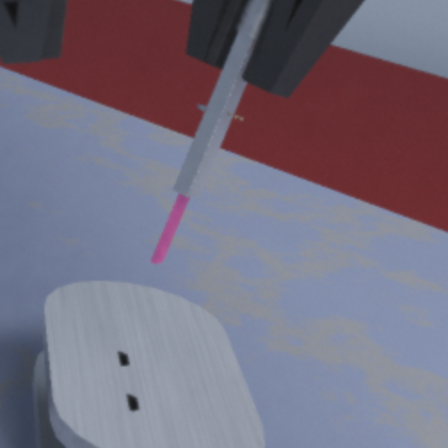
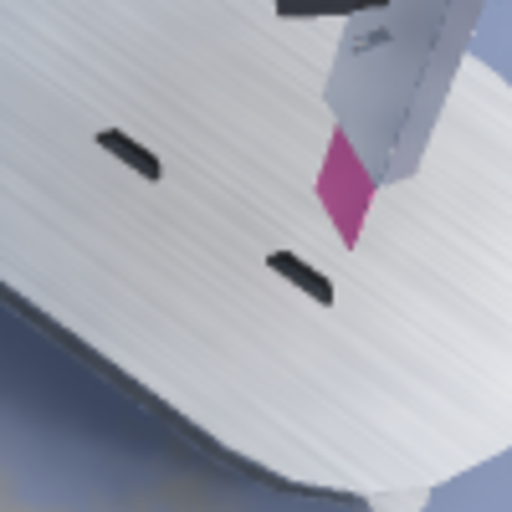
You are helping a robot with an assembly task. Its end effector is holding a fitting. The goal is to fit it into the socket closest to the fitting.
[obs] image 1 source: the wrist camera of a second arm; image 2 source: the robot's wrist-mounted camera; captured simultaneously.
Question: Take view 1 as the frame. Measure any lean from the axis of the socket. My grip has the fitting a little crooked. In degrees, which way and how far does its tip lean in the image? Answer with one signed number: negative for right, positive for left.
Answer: 13°
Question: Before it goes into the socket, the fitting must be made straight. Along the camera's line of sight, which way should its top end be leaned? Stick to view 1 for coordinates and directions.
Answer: Toward the camera
